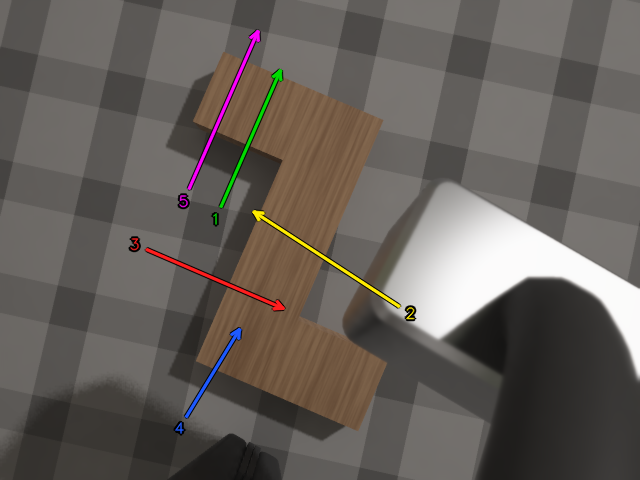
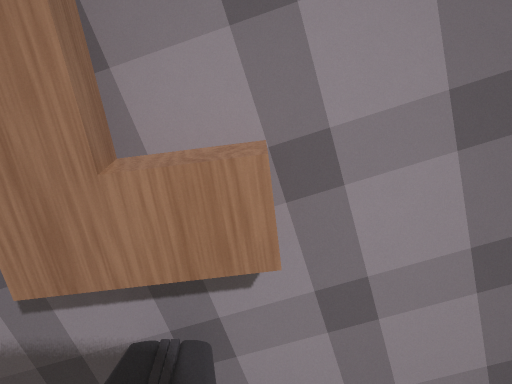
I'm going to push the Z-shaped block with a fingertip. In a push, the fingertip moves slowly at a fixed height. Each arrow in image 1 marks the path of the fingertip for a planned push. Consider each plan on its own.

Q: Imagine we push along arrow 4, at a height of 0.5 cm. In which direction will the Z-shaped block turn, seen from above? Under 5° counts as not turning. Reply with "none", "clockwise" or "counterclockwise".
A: none

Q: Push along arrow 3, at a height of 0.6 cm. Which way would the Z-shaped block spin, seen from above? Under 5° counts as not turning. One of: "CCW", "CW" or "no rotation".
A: CCW
